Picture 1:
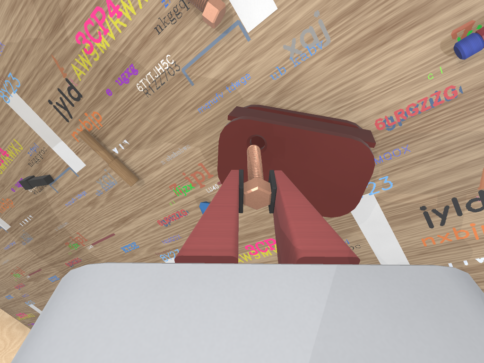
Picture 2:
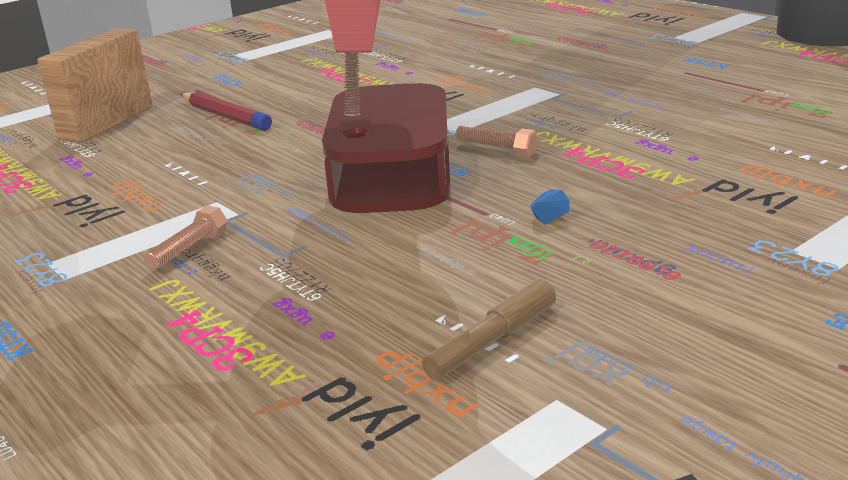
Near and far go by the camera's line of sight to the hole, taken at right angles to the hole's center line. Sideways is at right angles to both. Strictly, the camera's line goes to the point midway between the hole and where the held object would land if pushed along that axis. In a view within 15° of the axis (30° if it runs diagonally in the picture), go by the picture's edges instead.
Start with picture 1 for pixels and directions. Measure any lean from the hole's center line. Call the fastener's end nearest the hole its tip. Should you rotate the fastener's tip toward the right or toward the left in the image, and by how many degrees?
Toward the right, 16°

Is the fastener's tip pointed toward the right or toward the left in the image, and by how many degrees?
Toward the left, 16°
